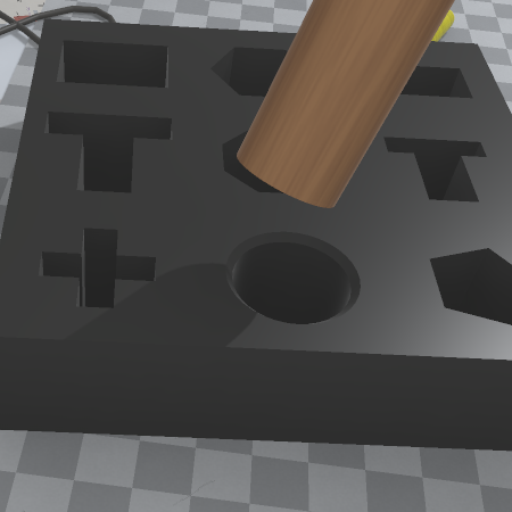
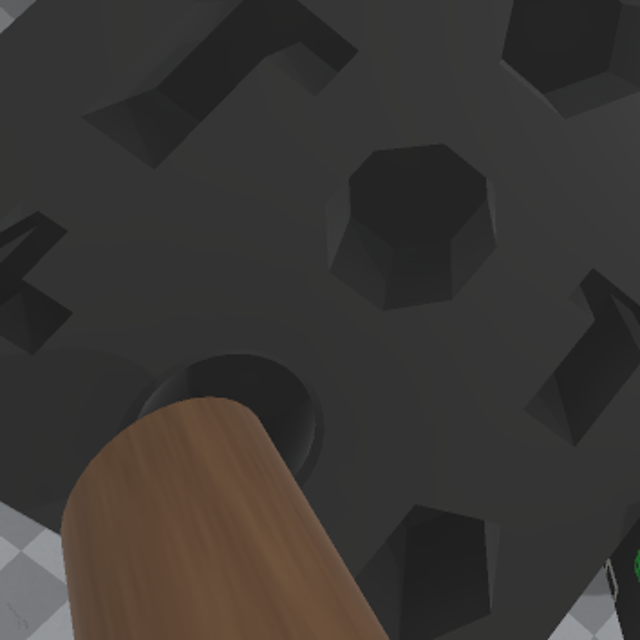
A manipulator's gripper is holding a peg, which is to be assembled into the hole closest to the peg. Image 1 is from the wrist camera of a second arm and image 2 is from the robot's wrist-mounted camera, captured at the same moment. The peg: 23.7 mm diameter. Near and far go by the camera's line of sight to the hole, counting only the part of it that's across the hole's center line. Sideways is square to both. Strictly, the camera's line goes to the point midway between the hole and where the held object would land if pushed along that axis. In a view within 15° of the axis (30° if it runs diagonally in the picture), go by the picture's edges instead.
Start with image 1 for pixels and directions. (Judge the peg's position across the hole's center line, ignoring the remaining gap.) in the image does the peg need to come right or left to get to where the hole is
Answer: right
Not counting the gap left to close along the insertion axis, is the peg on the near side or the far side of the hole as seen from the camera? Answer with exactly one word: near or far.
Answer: far
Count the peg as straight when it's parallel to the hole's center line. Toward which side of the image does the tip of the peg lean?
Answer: Left
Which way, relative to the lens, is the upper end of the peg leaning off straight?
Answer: Away from the lens
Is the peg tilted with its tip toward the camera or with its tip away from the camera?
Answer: It's tilted 22.3° with its tip toward the camera.
